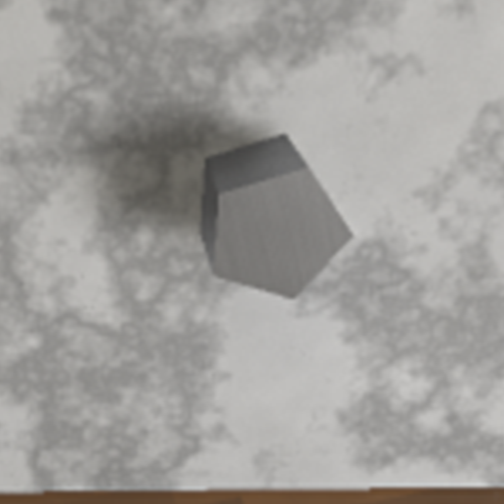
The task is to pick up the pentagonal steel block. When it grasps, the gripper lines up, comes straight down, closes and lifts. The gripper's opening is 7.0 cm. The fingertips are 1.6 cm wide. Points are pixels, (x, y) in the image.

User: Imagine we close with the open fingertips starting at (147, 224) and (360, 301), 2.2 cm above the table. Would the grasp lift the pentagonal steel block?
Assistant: Yes
